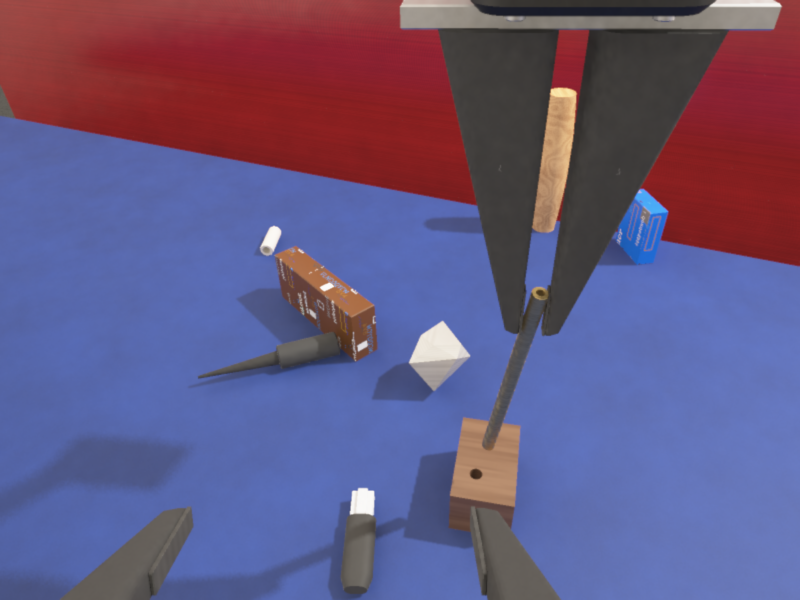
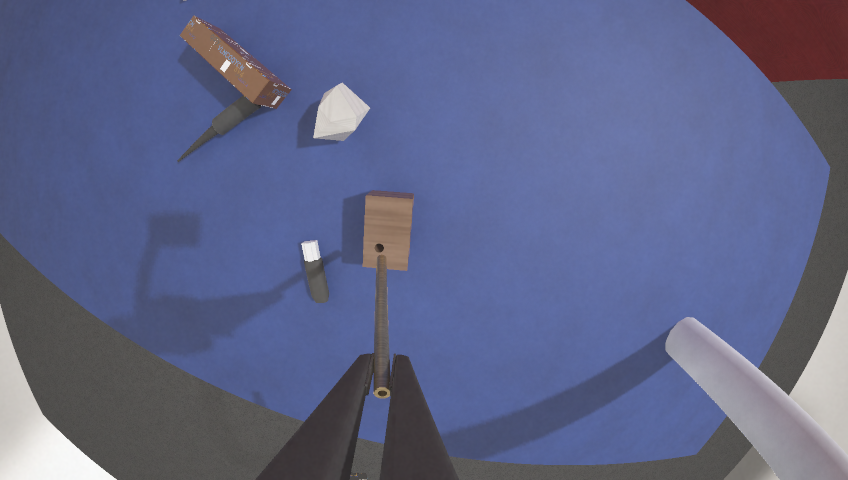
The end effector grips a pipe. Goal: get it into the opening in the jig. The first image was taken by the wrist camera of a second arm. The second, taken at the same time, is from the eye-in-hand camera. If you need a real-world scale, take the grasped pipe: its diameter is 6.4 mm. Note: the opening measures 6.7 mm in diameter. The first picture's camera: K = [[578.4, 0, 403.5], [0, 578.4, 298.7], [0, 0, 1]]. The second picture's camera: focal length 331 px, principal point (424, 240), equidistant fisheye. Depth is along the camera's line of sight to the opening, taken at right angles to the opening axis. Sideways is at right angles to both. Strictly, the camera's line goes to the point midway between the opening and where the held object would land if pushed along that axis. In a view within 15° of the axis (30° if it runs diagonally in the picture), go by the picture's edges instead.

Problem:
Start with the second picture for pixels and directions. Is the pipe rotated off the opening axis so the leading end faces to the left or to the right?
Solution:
left
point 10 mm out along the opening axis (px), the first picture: (477, 462)
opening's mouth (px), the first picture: (476, 474)
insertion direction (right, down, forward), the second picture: [0.00, -0.26, 0.96]
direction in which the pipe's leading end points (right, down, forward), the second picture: [-0.11, -0.39, 0.91]
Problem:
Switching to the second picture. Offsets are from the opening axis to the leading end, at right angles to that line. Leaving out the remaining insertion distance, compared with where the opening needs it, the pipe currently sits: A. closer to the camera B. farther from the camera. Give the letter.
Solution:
A
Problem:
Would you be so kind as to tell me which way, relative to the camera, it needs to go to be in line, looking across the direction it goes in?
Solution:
Away from the camera
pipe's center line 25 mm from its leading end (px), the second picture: (381, 278)
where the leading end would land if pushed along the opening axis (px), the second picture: (385, 247)
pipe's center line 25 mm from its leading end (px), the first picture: (497, 417)
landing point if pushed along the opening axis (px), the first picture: (485, 474)
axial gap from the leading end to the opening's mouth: 24.8 mm
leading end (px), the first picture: (488, 444)
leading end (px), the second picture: (381, 259)
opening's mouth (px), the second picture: (379, 248)
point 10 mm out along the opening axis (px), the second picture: (377, 252)
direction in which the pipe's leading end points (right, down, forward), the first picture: [-0.07, 0.69, 0.73]
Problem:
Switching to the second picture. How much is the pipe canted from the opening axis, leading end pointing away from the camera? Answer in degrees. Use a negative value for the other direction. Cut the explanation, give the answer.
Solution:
-5
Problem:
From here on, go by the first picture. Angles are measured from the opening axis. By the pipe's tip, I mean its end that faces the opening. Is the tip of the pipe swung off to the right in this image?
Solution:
No.
